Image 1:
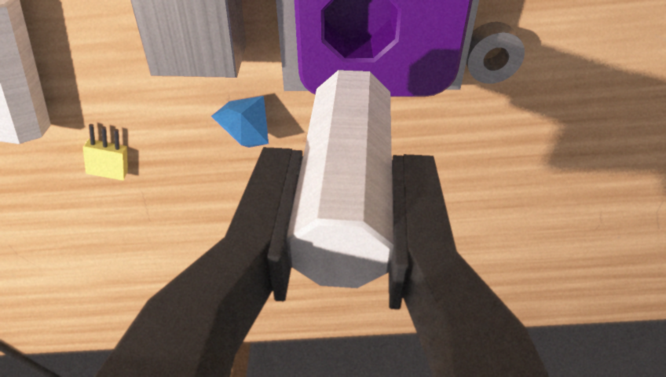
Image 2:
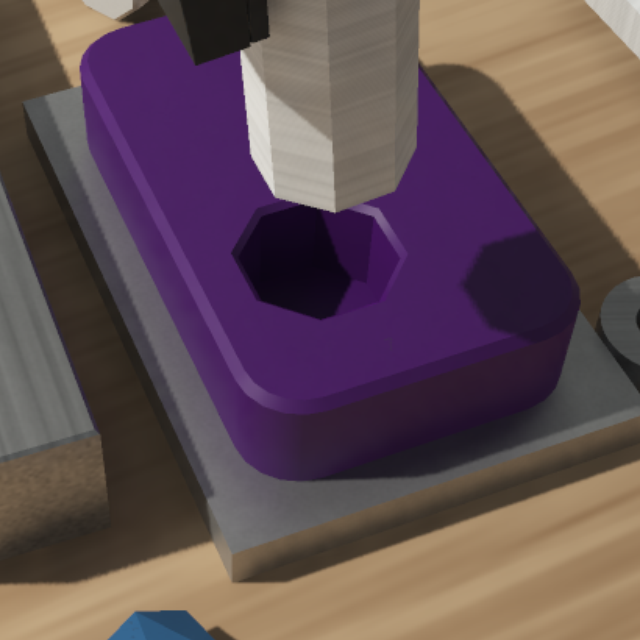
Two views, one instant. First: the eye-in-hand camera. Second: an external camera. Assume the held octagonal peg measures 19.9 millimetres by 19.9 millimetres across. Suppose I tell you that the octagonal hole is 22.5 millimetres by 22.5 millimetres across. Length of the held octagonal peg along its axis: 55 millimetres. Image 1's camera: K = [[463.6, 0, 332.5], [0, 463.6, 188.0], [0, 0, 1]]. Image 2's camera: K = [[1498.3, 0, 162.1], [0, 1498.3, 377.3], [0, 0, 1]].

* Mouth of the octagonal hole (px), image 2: (319, 253)
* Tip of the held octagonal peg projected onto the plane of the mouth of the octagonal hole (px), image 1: (349, 52)
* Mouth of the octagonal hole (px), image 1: (360, 26)
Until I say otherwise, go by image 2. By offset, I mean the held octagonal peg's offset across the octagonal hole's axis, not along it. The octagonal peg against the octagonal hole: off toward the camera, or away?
toward the camera
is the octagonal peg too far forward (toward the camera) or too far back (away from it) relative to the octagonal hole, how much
too far forward, 9.4 mm
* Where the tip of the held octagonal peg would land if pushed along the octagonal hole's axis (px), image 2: (322, 300)
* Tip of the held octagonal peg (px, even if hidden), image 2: (333, 155)
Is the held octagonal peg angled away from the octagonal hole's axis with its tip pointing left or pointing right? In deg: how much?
5° right
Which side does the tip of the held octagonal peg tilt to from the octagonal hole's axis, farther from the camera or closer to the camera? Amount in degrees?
2° farther
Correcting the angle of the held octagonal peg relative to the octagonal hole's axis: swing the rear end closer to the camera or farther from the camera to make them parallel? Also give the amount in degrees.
2° farther
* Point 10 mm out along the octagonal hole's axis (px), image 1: (362, 40)
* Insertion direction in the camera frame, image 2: [0.04, 0.61, 0.79]
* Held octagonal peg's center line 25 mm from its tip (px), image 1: (348, 159)
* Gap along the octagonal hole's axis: 0.0291 m
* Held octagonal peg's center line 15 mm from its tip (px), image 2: (329, 69)
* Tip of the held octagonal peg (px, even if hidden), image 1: (353, 102)
